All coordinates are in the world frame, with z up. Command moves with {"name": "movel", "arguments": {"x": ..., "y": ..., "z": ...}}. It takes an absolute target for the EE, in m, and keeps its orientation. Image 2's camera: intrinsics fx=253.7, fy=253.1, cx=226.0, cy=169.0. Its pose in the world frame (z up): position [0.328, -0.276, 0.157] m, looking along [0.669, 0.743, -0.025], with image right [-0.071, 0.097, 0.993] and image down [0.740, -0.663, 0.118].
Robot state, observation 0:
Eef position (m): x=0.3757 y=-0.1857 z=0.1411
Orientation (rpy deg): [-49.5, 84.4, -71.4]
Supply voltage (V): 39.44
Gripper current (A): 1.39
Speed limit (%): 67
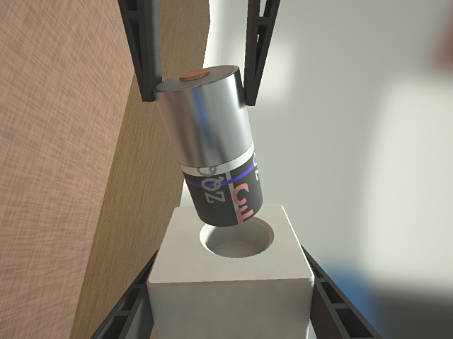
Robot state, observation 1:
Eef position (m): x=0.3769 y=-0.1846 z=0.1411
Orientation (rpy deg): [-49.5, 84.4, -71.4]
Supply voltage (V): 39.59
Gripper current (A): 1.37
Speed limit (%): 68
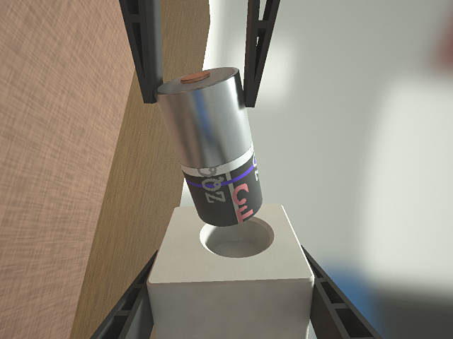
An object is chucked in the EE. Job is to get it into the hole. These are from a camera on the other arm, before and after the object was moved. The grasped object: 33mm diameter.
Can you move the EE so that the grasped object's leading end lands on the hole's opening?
{"name": "movel", "arguments": {"x": 0.3913, "y": -0.1918, "z": 0.1466}}
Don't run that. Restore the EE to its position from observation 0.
{"name": "movel", "arguments": {"x": 0.3757, "y": -0.1857, "z": 0.1411}}
